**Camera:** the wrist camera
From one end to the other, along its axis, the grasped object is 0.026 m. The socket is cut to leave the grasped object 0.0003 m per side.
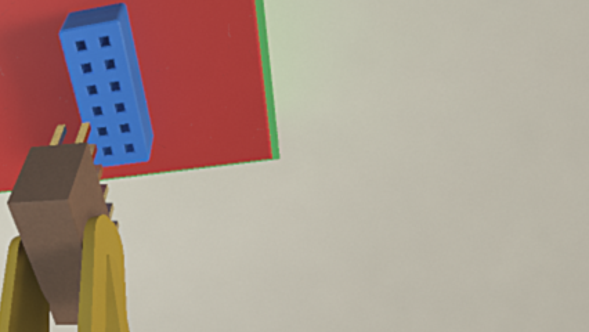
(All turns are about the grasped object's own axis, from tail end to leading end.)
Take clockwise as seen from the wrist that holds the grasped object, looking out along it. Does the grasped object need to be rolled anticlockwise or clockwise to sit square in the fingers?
anticlockwise
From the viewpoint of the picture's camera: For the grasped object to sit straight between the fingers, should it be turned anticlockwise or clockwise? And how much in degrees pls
anticlockwise, 12°
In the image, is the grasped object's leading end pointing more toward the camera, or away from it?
away
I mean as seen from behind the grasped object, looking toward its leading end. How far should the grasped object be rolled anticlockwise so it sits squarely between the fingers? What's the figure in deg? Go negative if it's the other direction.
12
